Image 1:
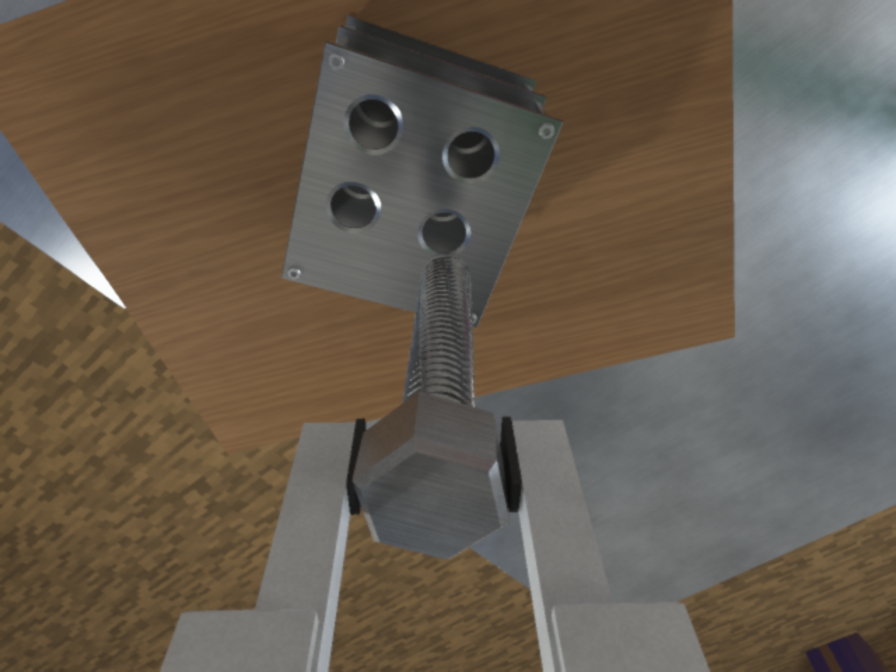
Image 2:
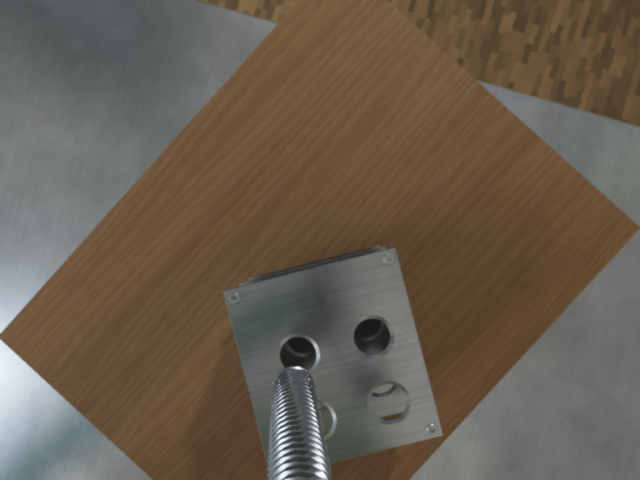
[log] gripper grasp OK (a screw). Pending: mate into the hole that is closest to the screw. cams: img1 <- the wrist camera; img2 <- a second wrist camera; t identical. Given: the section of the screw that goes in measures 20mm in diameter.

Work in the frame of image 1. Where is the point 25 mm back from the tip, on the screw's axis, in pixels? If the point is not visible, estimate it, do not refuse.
(444, 304)
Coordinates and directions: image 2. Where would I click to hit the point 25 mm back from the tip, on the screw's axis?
(295, 411)
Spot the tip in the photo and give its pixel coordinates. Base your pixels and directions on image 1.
(446, 277)
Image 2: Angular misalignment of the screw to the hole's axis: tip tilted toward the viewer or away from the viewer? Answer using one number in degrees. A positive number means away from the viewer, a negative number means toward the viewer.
-2.5
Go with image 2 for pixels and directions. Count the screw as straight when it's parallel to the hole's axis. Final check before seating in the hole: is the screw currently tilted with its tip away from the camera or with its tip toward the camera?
It is tilted with its tip 2.5° toward the camera.
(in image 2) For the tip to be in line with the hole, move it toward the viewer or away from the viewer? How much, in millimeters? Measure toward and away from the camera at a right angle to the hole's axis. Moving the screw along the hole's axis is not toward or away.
1.5 mm toward
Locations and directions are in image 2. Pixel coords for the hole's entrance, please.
(298, 355)
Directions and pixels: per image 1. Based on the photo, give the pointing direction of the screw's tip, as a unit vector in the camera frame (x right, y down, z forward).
[0.02, -0.48, 0.88]
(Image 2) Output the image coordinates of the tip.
(294, 386)
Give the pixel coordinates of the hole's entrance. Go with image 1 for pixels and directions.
(444, 233)
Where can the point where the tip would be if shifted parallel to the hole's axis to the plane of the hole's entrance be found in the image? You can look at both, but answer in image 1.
(444, 229)
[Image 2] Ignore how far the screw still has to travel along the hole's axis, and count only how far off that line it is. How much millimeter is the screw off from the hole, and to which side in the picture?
1.6 mm to the right
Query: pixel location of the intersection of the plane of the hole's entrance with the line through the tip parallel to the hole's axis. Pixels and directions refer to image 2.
(300, 358)
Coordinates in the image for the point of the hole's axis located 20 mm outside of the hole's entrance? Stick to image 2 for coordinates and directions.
(295, 366)
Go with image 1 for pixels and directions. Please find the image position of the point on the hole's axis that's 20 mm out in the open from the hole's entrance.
(445, 253)
